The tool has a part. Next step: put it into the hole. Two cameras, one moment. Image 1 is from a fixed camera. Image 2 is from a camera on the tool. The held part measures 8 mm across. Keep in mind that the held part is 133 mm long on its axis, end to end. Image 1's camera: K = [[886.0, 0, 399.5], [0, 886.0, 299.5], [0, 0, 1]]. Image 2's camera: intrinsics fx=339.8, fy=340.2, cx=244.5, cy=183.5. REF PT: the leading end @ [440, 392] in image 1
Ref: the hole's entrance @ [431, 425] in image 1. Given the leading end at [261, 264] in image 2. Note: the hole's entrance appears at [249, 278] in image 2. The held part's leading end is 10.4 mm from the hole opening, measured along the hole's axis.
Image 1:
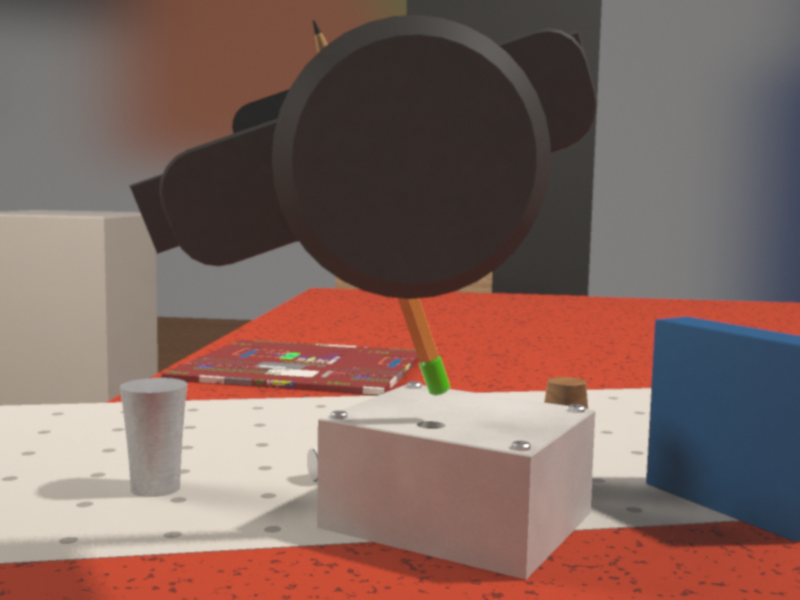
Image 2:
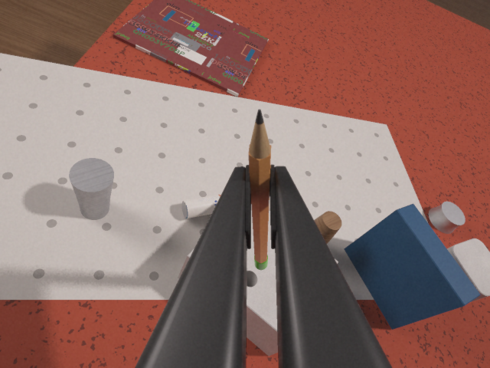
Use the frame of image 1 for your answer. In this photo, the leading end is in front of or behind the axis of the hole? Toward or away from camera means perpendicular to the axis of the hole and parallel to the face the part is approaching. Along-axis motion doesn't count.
behind
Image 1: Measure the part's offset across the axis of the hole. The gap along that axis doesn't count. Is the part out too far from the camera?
Yes
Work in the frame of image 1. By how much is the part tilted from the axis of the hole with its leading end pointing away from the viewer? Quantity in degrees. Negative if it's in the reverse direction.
7
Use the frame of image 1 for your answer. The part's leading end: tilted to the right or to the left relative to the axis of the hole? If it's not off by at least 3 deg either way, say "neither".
right
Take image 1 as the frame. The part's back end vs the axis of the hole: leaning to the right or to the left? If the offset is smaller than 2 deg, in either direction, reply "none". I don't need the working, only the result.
left
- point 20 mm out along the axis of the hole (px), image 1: [432, 369]
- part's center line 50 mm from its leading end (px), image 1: [395, 261]
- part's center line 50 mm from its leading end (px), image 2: [260, 231]
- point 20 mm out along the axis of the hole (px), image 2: [260, 267]
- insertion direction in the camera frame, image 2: [-0.30, 0.55, 0.78]
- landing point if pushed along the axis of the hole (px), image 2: [255, 270]
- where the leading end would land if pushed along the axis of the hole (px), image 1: [439, 420]
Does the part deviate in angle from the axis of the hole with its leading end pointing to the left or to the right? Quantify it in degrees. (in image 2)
right, 20 deg
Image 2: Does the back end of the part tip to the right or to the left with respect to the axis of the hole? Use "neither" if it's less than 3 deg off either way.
left
